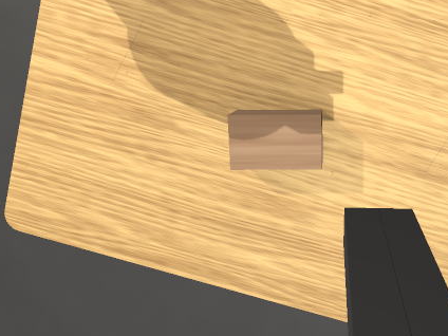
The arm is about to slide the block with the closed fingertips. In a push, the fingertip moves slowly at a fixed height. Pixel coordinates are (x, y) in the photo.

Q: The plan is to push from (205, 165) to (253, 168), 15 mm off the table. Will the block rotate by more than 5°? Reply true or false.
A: true
